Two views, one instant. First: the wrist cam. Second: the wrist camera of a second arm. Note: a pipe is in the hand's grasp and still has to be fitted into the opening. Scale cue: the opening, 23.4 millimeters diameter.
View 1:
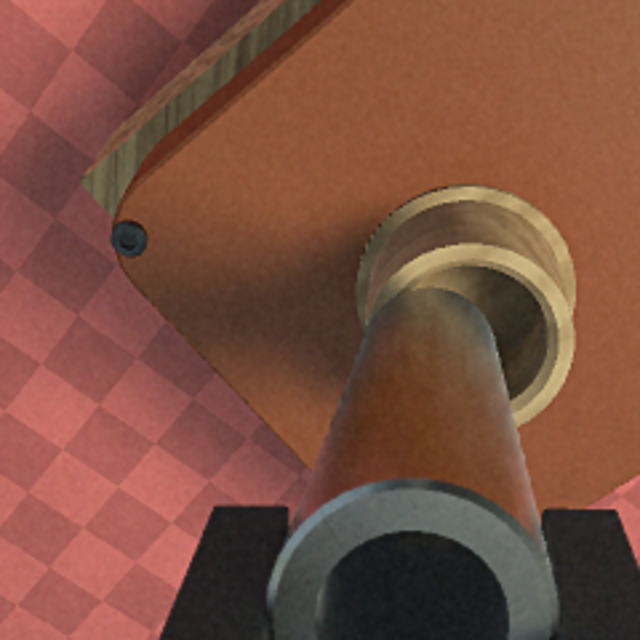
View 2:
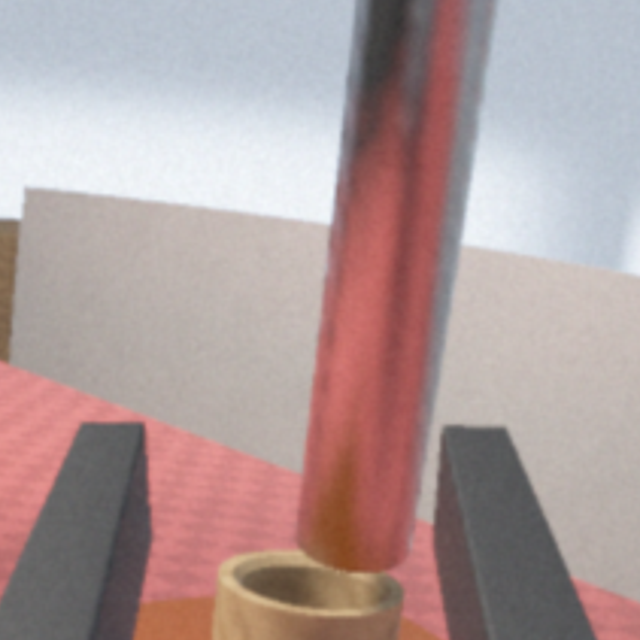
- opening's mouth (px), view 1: (469, 345)
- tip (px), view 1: (429, 355)
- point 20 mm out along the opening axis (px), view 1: (473, 408)
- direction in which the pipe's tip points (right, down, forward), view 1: [0.01, -0.33, 0.94]
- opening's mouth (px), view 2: (312, 580)
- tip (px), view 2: (353, 540)
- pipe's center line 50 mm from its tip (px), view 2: (395, 240)
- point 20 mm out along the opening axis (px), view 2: (326, 462)
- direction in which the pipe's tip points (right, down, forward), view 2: [-0.10, 0.85, 0.51]
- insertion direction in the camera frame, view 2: [-0.11, 0.96, 0.26]
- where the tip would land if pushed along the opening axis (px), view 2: (346, 590)
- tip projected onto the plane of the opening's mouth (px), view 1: (429, 329)

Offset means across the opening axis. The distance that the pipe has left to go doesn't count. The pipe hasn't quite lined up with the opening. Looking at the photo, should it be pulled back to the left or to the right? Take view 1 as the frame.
It should be pulled back to the right.

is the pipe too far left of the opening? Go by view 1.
yes

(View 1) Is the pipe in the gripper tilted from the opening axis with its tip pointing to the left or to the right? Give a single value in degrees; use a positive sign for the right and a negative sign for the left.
0.1

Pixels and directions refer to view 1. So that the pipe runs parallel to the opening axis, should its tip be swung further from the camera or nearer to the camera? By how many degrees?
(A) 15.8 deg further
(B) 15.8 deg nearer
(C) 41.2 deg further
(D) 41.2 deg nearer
B

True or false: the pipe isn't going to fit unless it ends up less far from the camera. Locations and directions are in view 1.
False
